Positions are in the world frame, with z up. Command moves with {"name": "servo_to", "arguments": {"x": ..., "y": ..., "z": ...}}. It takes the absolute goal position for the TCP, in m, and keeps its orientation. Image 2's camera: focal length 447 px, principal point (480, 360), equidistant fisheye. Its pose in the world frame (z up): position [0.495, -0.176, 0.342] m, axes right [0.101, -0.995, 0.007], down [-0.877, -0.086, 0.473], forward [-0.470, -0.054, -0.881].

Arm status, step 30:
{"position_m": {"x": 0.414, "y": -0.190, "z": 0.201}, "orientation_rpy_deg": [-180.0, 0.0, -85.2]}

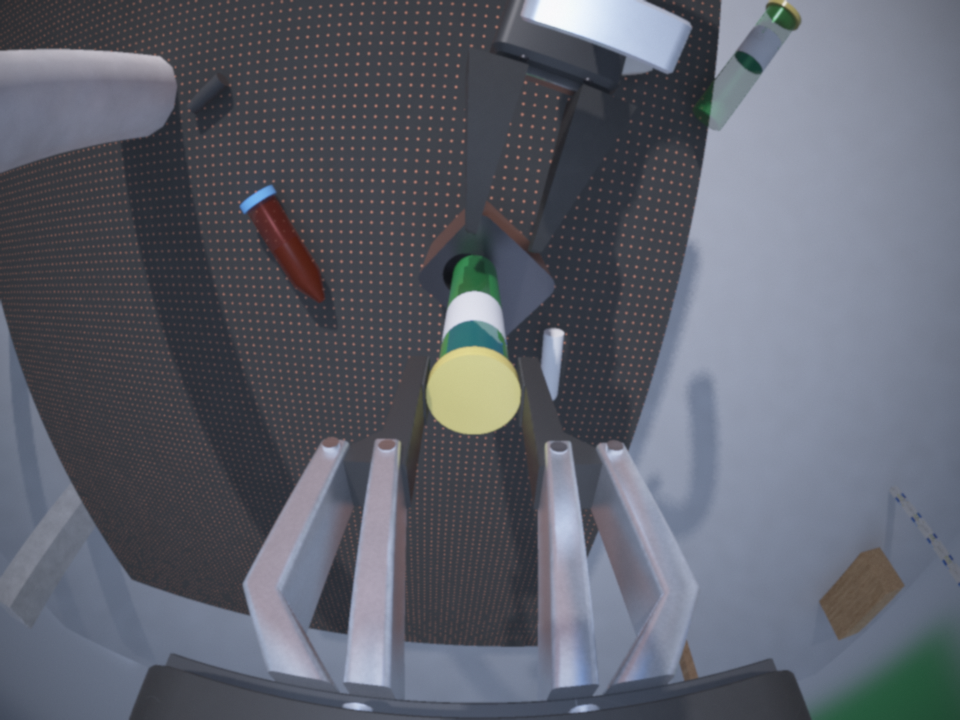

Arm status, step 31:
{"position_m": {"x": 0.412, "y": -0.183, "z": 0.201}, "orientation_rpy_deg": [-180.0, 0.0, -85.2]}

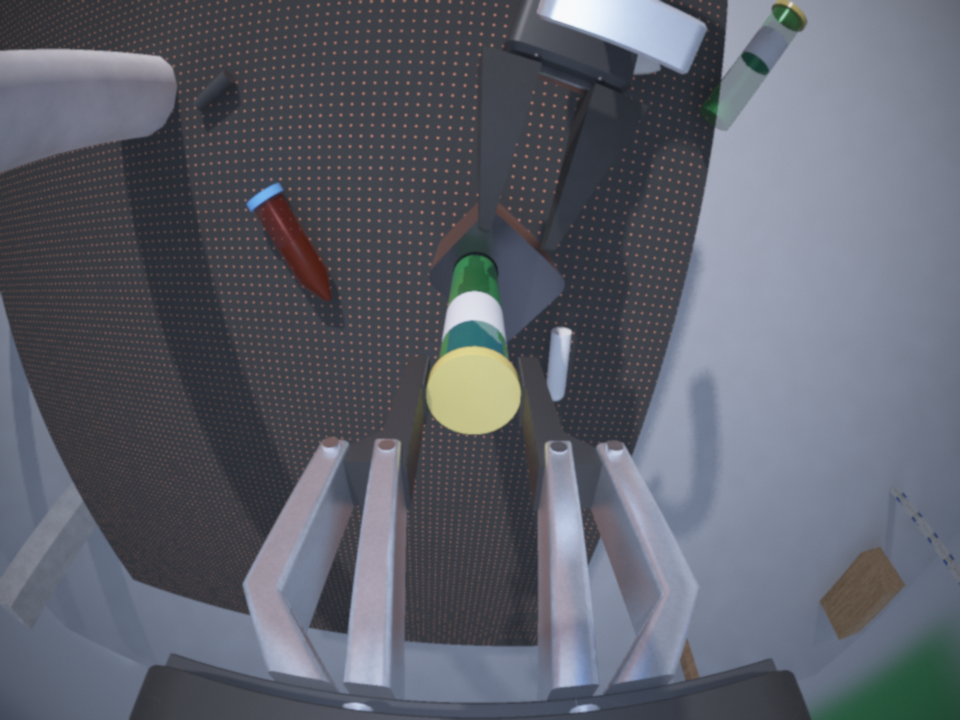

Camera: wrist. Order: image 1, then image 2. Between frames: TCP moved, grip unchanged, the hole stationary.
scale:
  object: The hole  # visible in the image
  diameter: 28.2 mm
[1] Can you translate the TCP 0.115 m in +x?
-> {"name": "servo_to", "arguments": {"x": 0.527, "y": -0.183, "z": 0.201}}
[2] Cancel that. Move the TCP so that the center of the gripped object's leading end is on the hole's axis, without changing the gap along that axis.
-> {"name": "servo_to", "arguments": {"x": 0.412, "y": -0.183, "z": 0.201}}
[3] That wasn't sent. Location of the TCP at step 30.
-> {"x": 0.414, "y": -0.190, "z": 0.201}
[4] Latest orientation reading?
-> [-180.0, 0.0, -85.2]
